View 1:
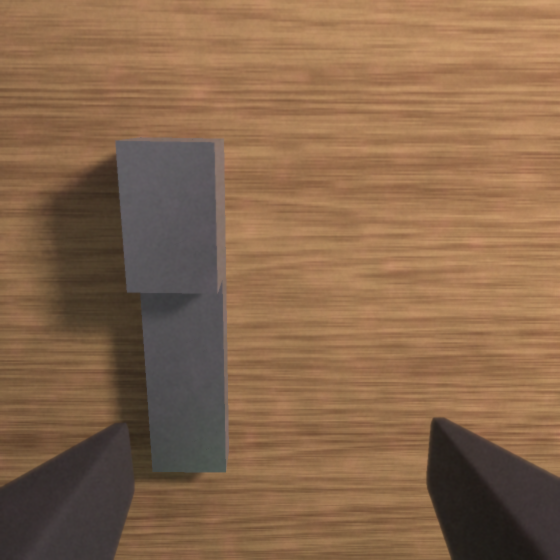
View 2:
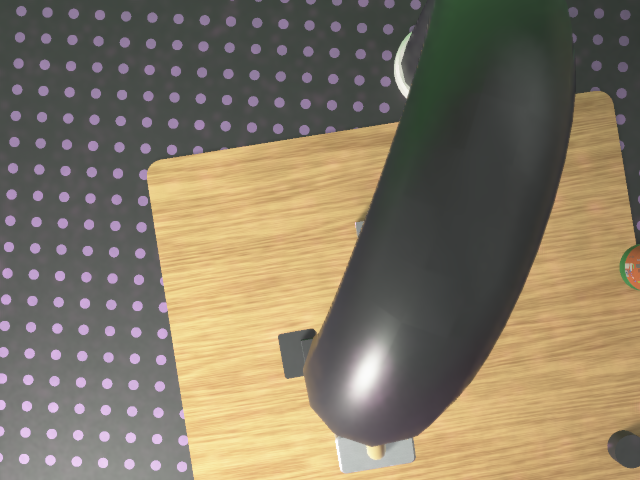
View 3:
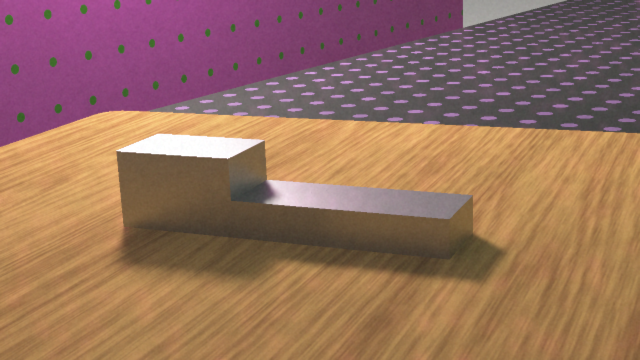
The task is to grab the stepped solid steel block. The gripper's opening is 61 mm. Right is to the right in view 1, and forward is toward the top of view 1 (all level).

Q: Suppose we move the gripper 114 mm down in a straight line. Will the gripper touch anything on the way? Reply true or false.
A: true
